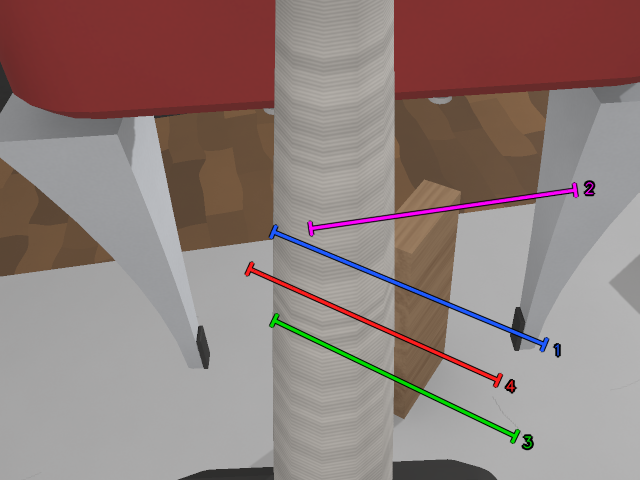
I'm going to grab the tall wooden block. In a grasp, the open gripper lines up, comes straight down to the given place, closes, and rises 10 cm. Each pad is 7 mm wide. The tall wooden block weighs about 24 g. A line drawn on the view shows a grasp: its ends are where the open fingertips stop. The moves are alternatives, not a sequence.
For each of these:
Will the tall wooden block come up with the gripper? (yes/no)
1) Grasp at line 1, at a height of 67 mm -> yes
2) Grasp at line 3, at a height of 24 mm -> yes
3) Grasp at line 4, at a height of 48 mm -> yes
